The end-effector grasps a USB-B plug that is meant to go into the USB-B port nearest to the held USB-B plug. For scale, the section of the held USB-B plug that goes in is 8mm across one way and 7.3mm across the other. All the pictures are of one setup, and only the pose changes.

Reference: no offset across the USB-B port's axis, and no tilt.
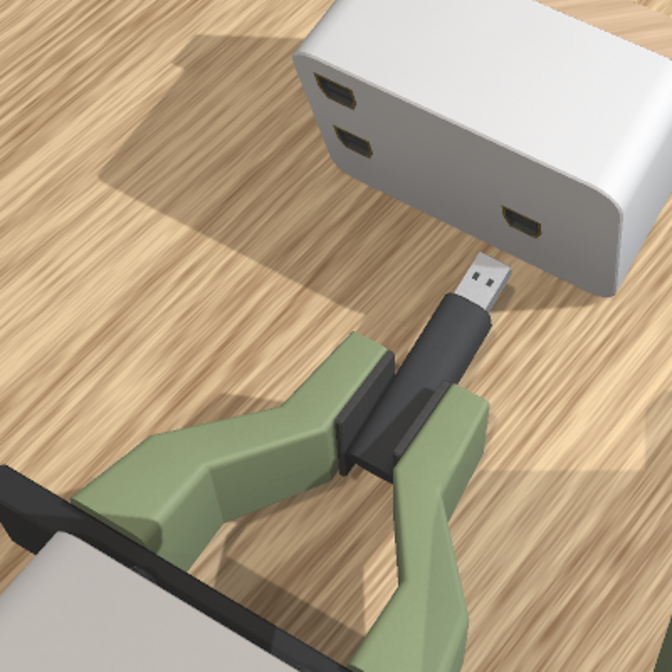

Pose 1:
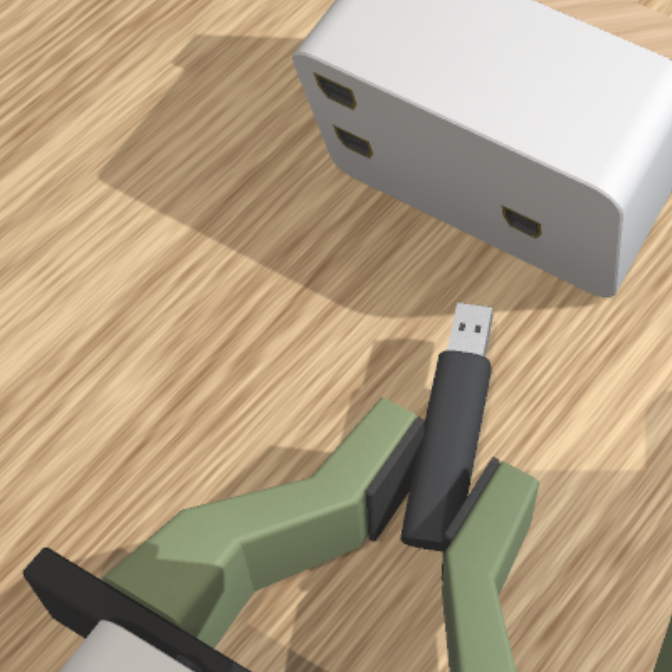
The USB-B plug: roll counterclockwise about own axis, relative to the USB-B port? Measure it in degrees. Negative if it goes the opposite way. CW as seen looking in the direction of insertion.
0.0
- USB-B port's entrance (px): [522, 223]
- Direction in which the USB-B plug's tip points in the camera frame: [0.14, -0.88, 0.46]

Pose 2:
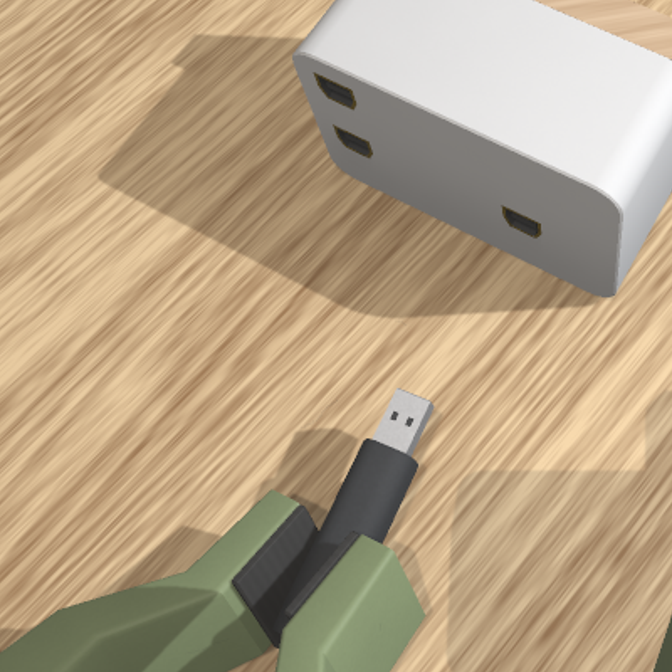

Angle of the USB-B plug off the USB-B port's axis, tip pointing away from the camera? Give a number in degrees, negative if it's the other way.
-2.7

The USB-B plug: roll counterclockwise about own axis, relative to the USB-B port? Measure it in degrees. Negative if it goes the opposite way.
3.5
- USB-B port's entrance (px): [522, 223]
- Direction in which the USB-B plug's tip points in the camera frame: [0.38, -0.85, 0.37]

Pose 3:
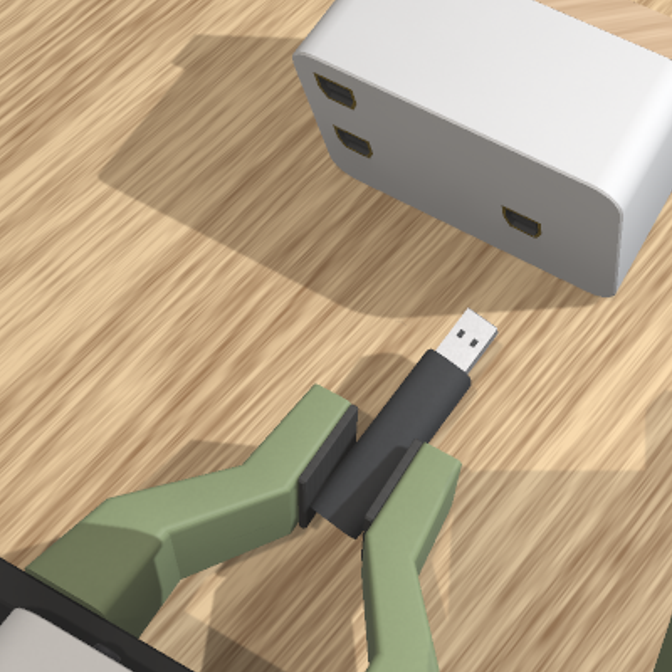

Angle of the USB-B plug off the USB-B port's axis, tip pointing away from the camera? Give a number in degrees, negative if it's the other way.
-6.3

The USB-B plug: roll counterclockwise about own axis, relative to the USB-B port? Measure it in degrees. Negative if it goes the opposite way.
-4.3
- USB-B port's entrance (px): [522, 223]
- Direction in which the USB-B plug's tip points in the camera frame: [0.57, -0.76, 0.32]

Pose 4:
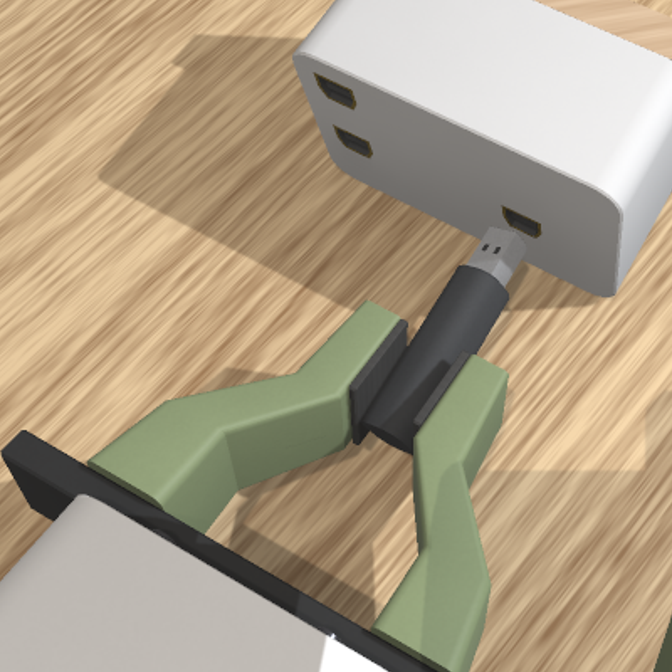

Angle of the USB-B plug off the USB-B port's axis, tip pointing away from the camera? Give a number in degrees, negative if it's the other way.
0.0

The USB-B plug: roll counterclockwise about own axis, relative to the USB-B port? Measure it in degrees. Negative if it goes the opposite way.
27.6
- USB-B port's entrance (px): [522, 223]
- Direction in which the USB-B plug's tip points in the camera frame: [0.46, -0.78, 0.42]

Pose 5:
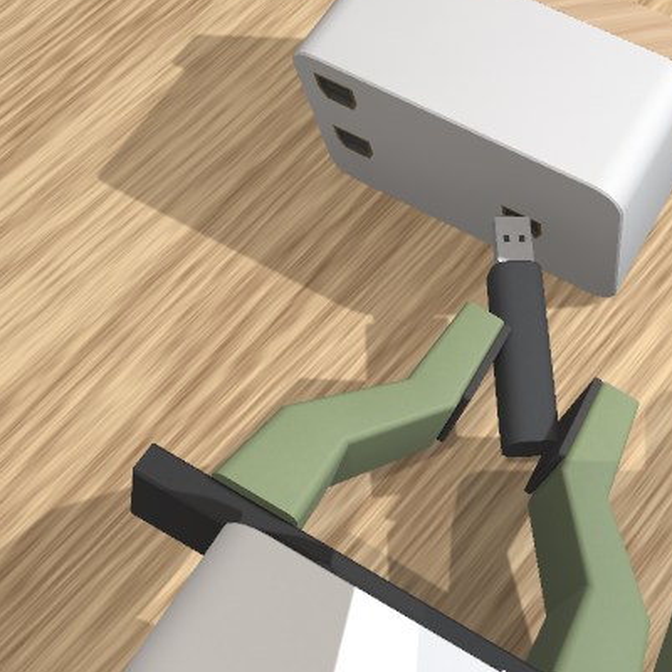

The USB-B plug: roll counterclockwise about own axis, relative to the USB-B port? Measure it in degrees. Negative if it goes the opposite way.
-14.1
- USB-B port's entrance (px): [522, 223]
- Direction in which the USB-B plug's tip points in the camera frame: [-0.12, -0.88, 0.46]

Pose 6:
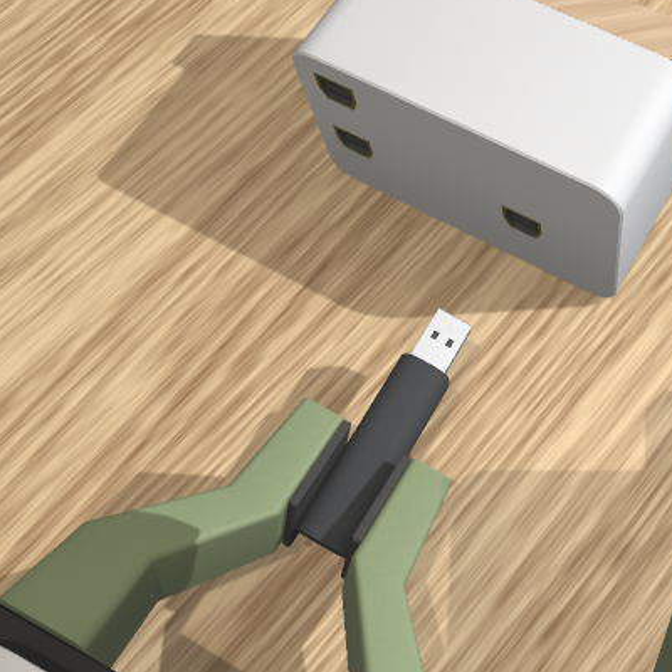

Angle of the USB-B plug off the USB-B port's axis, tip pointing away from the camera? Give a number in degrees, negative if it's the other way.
0.2

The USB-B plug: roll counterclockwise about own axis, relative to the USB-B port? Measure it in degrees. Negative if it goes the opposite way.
-9.2
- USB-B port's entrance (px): [522, 223]
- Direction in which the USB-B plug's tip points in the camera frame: [0.45, -0.79, 0.42]

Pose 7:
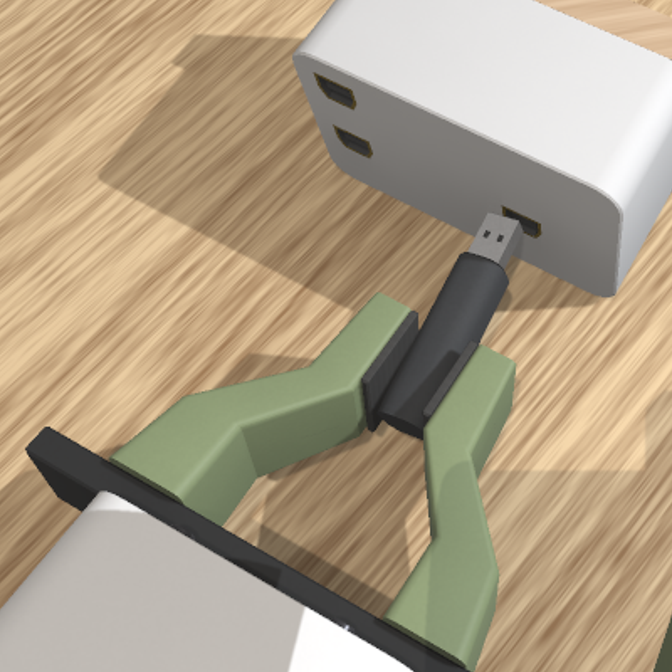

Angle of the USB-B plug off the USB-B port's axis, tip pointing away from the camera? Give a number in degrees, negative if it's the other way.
1.3

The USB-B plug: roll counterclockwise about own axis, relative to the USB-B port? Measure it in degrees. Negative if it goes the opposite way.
11.2
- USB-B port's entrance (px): [522, 223]
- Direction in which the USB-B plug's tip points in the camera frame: [0.39, -0.81, 0.44]
